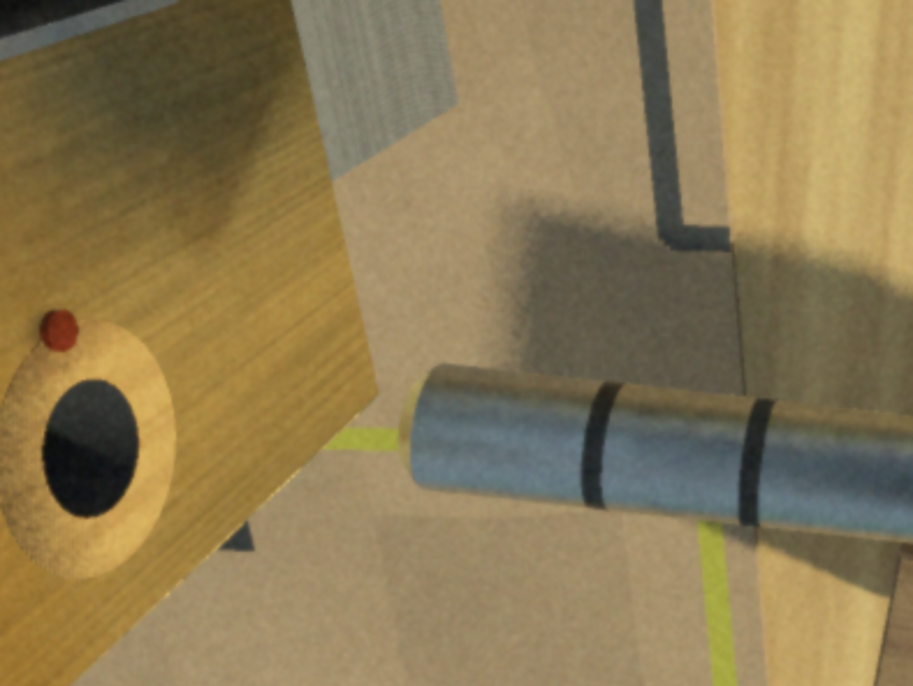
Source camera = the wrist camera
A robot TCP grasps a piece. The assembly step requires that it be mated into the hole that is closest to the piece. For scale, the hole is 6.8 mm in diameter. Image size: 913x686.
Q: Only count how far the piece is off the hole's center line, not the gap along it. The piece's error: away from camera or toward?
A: Away from the camera.

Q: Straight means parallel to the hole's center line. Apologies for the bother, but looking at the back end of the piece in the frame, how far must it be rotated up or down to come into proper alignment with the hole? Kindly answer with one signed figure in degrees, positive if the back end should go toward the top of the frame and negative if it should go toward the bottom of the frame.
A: +6°

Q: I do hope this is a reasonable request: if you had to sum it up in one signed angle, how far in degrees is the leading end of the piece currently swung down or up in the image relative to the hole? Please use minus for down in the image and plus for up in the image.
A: +6°

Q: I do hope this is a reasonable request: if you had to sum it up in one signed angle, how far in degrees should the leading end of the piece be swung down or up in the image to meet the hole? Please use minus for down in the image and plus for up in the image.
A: -6°

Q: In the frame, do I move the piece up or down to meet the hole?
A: down

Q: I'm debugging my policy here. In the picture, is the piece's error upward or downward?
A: Upward

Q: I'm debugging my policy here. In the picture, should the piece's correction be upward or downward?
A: Downward

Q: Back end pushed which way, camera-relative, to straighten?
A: Toward the camera.

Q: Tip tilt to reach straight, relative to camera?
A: 6° away from the camera.
